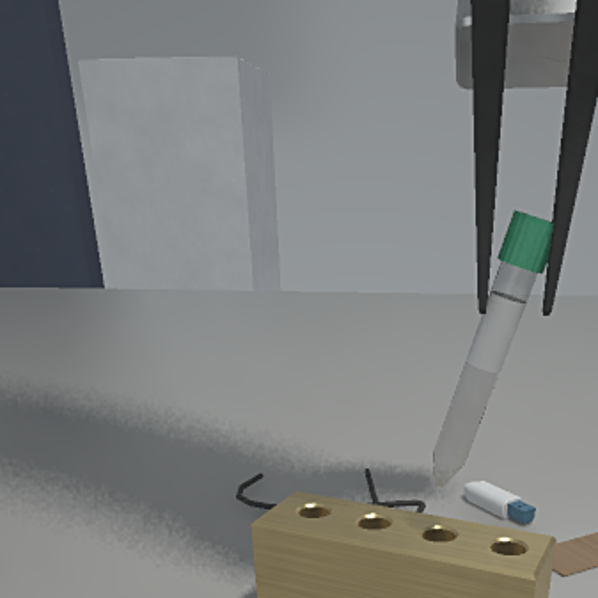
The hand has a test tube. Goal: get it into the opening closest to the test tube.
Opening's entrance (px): [438, 533]
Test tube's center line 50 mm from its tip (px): [493, 337]
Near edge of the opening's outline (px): [438, 541]
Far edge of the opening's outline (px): [439, 526]
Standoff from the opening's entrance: 18 mm
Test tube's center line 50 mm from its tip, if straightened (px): [446, 329]
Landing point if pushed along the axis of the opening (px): [436, 533]
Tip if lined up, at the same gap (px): [441, 485]
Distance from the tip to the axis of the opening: 1 mm
